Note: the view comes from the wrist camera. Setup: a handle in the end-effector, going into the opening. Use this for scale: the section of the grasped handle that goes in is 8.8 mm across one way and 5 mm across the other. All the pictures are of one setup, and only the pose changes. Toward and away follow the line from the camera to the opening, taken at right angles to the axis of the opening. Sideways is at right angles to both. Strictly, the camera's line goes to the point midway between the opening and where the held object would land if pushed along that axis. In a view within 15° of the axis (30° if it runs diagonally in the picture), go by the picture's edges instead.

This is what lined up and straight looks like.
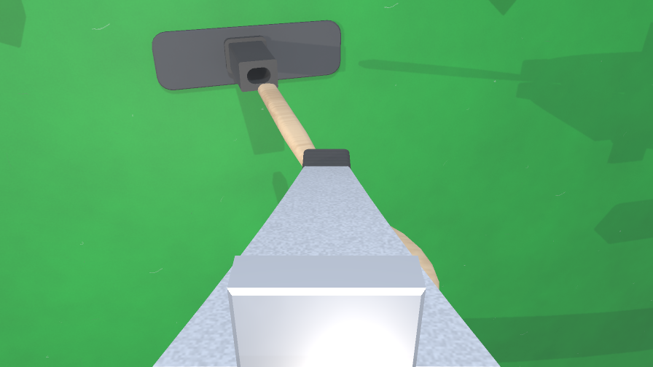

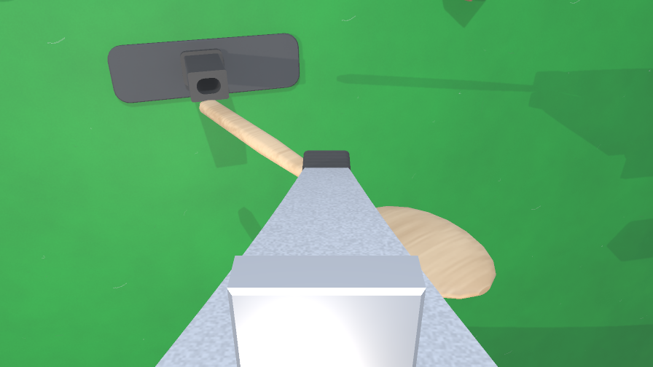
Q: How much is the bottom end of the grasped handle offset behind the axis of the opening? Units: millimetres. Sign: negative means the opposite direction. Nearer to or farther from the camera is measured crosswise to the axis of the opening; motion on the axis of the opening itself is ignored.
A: -0.7
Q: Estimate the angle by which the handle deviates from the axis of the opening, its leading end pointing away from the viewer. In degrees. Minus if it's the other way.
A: -4
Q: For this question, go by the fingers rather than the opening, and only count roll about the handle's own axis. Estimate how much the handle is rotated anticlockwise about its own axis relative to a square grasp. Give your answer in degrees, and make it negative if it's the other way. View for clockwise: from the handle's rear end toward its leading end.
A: 3
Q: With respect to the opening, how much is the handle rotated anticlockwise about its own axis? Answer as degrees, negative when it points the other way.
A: 4
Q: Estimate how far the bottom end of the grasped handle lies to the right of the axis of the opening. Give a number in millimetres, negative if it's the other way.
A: -3.9
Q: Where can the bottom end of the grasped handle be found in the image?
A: (205, 104)
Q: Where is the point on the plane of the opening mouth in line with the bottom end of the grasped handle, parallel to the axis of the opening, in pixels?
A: (200, 86)
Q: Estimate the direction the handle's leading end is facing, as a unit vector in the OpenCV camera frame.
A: [-0.57, -0.38, 0.73]
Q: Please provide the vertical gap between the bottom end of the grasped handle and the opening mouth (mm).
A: 28.1

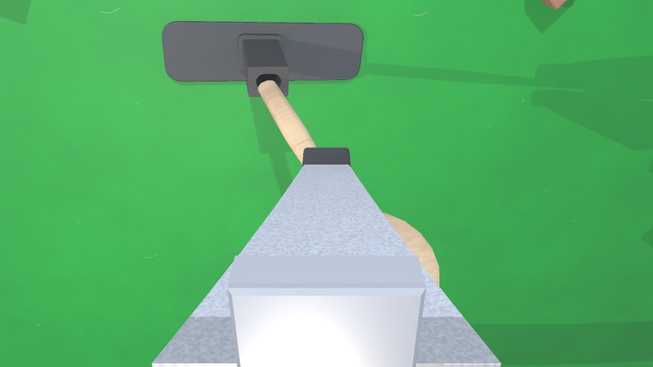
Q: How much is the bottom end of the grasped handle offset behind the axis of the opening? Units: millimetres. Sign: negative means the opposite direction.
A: 0.6
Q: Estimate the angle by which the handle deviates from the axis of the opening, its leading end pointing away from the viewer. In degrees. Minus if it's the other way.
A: 4
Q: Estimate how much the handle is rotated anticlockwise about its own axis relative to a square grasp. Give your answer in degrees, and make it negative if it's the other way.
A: 17
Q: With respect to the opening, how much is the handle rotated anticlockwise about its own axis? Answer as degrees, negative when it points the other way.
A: 20
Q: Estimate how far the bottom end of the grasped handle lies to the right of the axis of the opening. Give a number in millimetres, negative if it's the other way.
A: -1.7
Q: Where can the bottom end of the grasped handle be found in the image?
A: (265, 84)
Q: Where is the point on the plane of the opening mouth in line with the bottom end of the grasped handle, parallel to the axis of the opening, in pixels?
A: (265, 84)
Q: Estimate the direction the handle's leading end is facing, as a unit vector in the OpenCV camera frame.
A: [-0.29, -0.48, 0.83]
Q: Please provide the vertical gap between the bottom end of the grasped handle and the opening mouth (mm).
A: 0.5

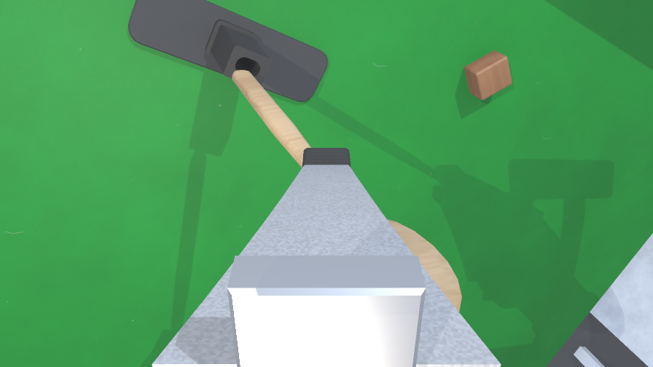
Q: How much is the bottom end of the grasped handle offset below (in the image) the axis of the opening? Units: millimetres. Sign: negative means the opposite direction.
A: 1.2
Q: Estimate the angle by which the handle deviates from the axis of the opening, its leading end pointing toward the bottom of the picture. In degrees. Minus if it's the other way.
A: -3
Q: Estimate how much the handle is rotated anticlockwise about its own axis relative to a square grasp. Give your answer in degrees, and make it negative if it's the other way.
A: 0
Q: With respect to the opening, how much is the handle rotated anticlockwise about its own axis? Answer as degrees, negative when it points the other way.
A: 27
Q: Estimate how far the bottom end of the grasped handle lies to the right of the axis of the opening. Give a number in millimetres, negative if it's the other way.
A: -4.8
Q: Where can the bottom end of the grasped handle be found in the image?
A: (239, 73)
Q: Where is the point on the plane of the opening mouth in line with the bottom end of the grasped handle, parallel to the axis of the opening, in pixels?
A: (237, 71)
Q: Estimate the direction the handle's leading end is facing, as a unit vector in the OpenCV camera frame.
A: [-0.41, -0.52, 0.75]
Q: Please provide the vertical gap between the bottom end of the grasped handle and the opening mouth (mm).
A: 3.1

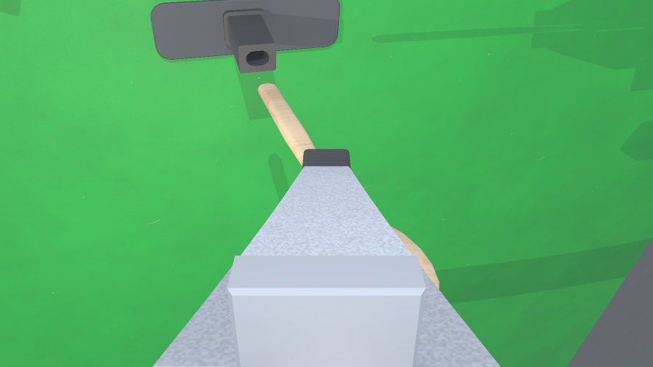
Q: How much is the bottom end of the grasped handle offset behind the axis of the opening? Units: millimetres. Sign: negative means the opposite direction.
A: 0.4
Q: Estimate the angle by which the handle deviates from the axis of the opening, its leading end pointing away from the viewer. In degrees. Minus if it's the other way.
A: 10
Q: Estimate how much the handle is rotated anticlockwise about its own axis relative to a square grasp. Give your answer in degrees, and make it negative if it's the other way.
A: 0
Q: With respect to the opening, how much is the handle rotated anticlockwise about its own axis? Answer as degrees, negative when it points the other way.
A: 0
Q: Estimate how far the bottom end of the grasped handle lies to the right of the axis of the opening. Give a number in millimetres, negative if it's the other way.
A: -1.7
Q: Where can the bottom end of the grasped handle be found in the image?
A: (265, 86)
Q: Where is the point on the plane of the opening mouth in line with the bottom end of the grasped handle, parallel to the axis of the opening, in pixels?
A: (254, 60)
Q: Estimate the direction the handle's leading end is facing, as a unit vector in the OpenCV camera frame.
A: [-0.29, -0.48, 0.83]
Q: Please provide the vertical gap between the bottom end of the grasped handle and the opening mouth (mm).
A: 26.5

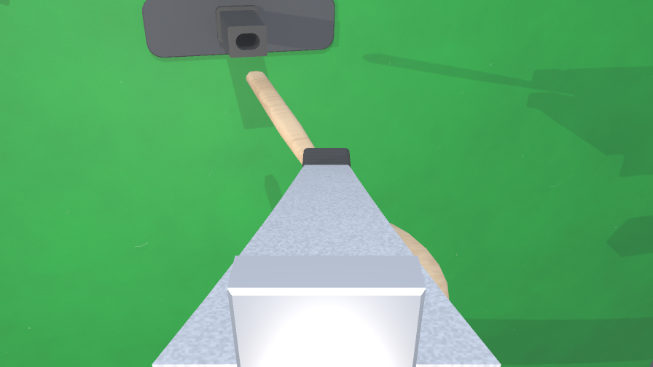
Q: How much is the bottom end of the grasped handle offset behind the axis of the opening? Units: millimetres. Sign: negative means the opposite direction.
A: 7.4
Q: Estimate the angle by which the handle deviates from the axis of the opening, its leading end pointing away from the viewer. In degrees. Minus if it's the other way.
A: -5
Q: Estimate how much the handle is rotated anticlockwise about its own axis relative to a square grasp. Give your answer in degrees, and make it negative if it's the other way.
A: 0
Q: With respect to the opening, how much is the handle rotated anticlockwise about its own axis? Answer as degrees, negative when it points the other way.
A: 2
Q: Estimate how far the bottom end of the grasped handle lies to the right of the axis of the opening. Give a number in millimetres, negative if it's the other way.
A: -5.0
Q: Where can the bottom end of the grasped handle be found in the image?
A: (253, 74)
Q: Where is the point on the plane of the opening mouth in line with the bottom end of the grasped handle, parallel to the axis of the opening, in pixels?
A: (246, 59)
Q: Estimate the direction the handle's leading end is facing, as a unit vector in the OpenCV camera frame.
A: [-0.35, -0.52, 0.78]
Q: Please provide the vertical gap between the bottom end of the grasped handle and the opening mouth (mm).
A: 23.2

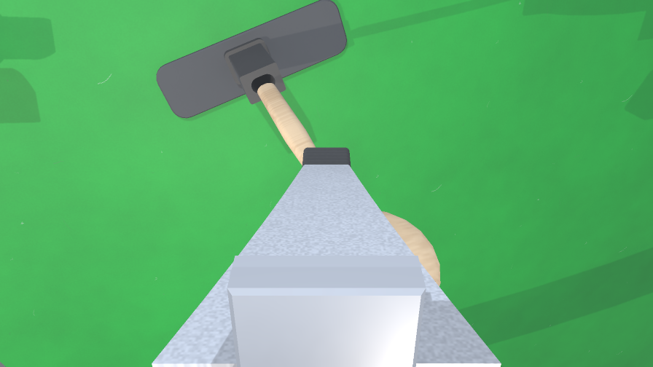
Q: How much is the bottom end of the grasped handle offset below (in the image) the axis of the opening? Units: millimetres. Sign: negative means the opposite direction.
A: -0.6
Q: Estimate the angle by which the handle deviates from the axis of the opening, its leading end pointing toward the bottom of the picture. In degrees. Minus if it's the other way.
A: 1
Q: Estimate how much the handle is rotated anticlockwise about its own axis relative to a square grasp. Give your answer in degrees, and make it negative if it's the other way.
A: 18
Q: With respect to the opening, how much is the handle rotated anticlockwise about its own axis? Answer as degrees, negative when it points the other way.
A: 0
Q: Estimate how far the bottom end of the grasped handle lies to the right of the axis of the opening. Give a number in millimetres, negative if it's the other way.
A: -0.6
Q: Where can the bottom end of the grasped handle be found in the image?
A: (264, 87)
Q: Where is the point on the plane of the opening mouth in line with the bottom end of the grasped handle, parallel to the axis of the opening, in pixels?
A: (261, 82)
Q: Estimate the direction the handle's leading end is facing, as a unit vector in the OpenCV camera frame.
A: [-0.30, -0.47, 0.83]
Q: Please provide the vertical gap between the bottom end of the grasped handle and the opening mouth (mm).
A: 6.7

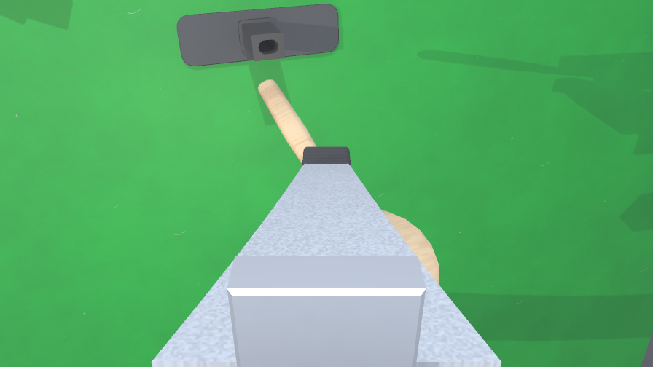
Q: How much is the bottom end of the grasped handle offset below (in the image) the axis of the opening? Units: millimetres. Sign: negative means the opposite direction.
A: 1.8
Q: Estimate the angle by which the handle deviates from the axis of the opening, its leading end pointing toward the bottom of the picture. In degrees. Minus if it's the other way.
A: -3
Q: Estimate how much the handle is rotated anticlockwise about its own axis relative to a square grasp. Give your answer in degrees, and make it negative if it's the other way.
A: 20
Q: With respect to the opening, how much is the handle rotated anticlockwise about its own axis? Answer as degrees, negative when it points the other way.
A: 19
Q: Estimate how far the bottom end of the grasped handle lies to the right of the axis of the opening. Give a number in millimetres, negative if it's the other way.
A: -14.7
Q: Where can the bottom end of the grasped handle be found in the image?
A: (265, 84)
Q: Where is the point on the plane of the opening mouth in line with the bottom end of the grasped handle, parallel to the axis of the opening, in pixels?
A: (243, 51)
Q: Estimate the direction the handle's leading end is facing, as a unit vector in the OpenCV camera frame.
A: [-0.29, -0.48, 0.83]
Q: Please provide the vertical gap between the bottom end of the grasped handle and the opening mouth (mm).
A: 65.9
